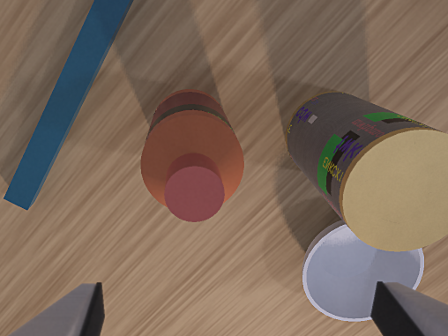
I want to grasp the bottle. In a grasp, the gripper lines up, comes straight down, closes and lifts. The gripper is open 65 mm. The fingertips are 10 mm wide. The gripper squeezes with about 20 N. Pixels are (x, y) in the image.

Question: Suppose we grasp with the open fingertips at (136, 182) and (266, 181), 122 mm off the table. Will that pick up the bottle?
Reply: Yes.
